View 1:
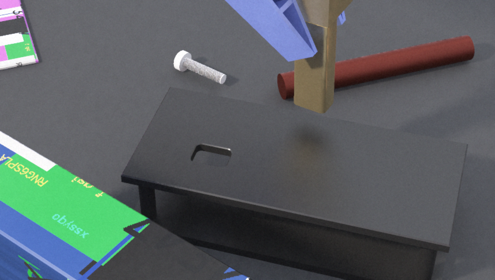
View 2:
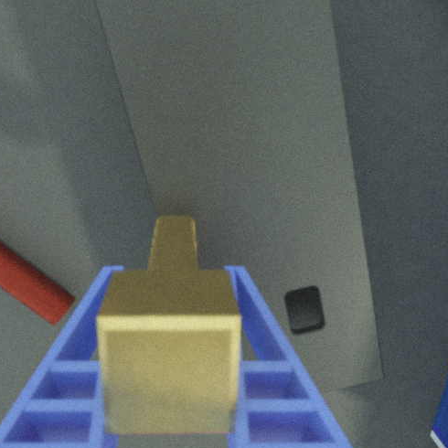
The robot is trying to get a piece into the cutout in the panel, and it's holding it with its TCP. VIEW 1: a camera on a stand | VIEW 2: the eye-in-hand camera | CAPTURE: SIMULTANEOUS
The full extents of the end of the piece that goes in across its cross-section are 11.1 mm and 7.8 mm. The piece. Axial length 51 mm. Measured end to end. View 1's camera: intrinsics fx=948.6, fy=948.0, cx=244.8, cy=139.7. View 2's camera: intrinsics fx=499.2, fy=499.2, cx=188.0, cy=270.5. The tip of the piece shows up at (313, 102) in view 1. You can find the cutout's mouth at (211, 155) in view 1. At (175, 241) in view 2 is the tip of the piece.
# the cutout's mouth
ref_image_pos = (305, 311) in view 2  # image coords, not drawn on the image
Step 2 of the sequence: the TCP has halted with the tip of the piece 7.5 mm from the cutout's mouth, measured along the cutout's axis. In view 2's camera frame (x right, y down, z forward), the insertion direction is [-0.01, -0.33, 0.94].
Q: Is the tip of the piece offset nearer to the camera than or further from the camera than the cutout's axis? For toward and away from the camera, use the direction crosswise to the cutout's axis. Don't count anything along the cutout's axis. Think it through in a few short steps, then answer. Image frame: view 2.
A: View 2: tip at (175, 241), cutout at (305, 311)
View 1: tip at (313, 102), cutout at (211, 155)
Let g be the gap along the axis, d the offset away from view 2's camera, and s the offset to the right in view 2
s ≈ -21.9 mm
In view 2 it looks -24.9 mm out along the axis: 0.46 g + 0.87 d + 0.17 s = -24.9
In view 1 it looks 15.5 mm out along the axis: 0.72 g + 0.16 d - 0.67 s = 15.5
Solving: g = 7.4 mm, d = -28.3 mm
Final answer: nearer
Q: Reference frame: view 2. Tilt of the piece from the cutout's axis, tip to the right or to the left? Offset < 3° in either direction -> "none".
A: none
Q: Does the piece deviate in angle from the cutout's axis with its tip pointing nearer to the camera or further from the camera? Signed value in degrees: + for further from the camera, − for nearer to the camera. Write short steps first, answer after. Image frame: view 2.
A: Tip at (175, 241)
50 mm back along its center line: (169, 379)
If it were straight, that would be at (170, 365)
The difference has a component of 12.9 px further from the camera
At about 7.92 px/mm, that's 12.9 / 7.92 = 1.6 mm
Its tail end leans asin(1.6 / 50) = 2° that way, so its tip points nearer to the camera
Final answer: -2
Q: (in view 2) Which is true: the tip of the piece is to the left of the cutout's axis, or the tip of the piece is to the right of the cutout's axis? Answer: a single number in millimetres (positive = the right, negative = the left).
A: -21.9
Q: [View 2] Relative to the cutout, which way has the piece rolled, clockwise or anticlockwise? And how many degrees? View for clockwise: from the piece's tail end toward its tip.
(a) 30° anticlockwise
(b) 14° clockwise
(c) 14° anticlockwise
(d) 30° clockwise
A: b
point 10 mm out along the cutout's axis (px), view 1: (210, 130)
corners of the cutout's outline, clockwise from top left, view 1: (197, 142), (232, 149), (225, 167), (189, 160)
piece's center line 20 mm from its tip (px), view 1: (315, 51)
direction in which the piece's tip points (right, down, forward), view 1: [0.03, 0.75, 0.66]
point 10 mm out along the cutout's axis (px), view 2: (316, 330)
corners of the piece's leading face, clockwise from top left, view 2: (155, 215), (194, 215), (194, 266), (157, 266)
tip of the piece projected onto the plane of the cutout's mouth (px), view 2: (175, 232)
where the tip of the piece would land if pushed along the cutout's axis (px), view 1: (312, 120)
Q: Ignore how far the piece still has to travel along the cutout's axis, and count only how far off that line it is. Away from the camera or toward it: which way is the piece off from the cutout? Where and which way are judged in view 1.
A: away
